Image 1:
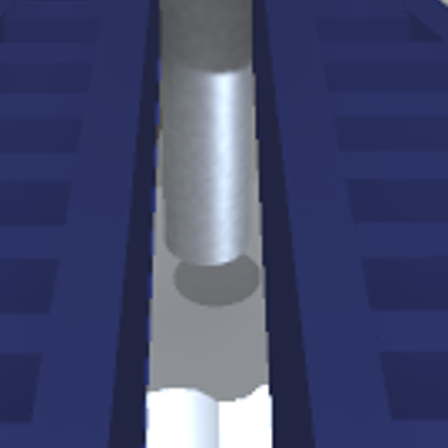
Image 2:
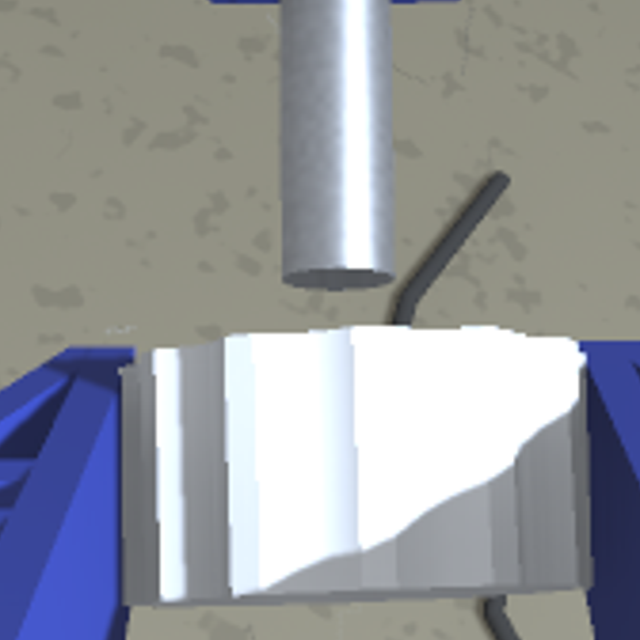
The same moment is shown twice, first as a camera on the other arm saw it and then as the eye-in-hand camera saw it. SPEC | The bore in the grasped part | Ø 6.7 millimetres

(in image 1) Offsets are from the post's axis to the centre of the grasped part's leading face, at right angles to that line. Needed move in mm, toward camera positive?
1.1 mm
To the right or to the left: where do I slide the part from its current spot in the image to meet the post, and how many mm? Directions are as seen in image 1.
To the left, 0.8 mm
